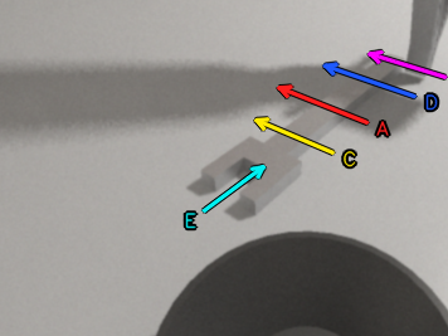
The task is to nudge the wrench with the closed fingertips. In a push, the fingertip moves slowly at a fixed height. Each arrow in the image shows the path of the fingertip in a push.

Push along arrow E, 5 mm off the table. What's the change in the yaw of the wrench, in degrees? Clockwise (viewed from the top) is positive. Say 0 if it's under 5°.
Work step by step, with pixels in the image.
The push goes from [204, 210] to [263, 167].
In the image, it goes mostly right.
The center of mass is at [325, 116].
The push's line passes through the center of mass.
Pushing right, through the center of mass, slides it with almost no turn.
Answer: 0
